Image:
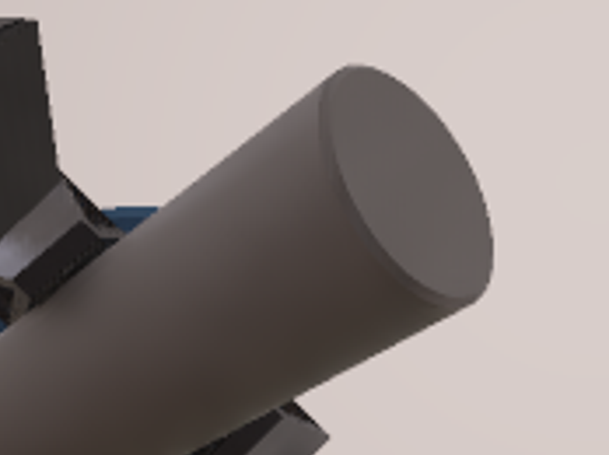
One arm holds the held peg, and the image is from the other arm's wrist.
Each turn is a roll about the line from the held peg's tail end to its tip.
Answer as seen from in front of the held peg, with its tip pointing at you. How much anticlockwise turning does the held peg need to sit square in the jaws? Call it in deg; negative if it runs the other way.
18
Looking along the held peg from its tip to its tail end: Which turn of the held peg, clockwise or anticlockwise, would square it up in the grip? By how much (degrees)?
Anticlockwise, 18 deg
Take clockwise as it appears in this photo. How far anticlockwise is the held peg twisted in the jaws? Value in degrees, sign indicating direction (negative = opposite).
-18
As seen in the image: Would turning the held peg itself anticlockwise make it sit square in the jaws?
Yes
